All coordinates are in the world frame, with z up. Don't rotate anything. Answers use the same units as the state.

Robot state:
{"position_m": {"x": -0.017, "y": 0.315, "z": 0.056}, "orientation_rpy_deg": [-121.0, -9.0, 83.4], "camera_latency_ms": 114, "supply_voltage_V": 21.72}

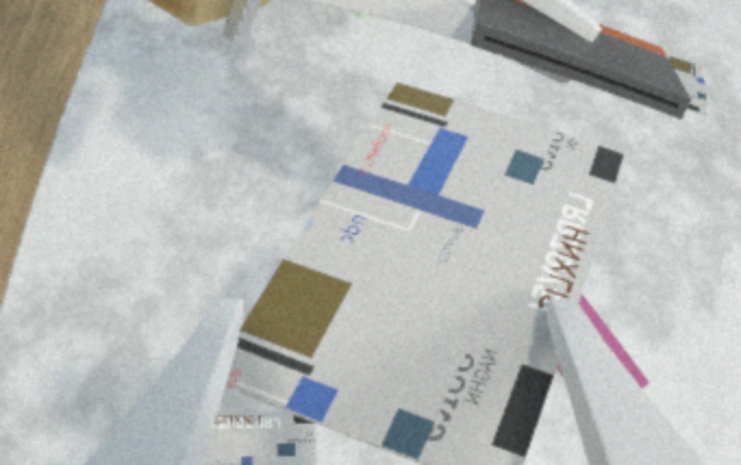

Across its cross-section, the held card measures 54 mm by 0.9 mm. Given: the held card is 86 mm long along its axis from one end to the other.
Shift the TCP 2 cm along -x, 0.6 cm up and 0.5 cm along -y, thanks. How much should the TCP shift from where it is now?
{"x": -0.020, "y": -0.005, "z": 0.006}
